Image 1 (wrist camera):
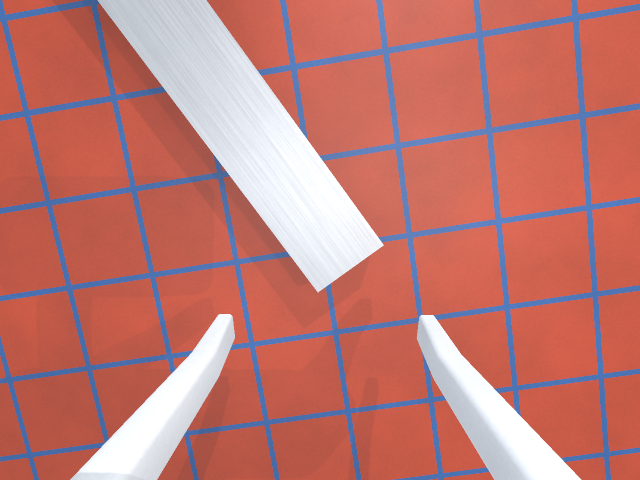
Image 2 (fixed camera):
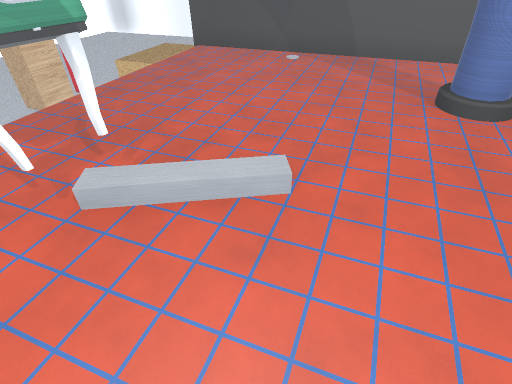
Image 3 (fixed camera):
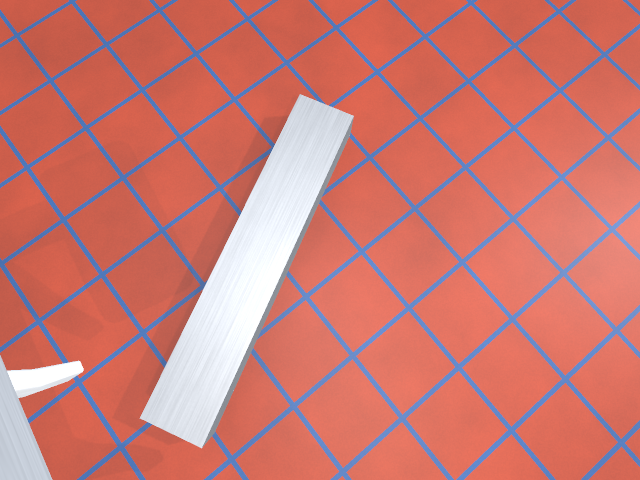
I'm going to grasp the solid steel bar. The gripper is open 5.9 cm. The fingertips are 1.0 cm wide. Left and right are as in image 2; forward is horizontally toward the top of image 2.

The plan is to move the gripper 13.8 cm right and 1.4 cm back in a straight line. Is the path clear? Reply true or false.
true
